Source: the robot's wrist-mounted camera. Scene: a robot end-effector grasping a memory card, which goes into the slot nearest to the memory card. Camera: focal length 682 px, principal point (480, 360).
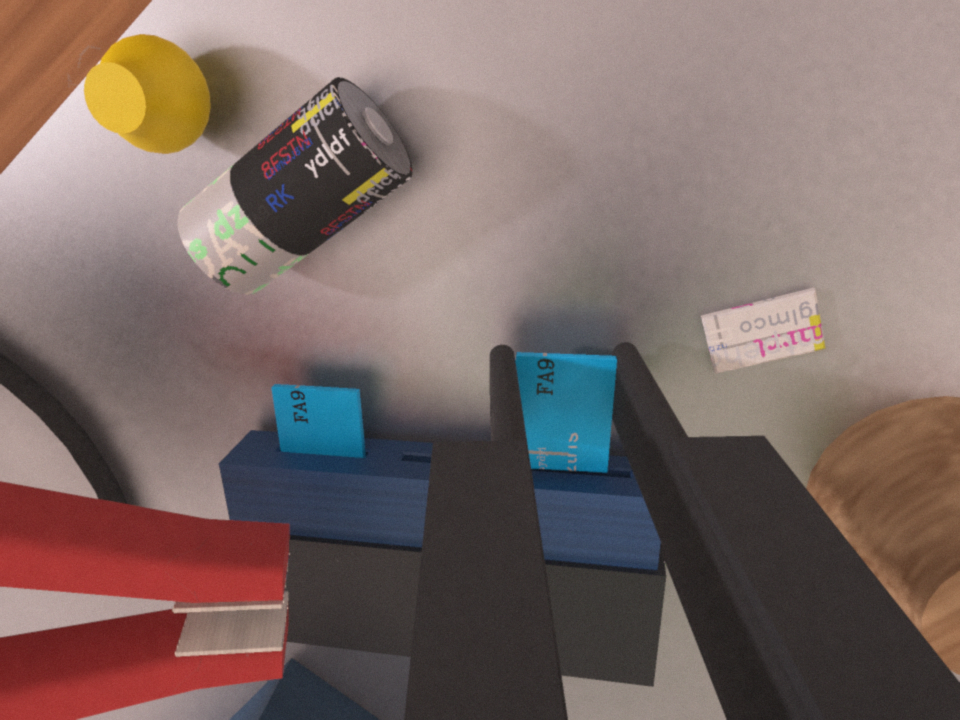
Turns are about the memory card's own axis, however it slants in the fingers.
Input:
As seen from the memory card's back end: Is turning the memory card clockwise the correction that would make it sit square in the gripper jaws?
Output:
no
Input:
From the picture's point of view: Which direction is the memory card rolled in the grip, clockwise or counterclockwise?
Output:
clockwise
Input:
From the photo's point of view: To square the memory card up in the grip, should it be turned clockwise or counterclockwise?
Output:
counterclockwise
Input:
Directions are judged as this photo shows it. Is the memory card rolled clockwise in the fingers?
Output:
yes
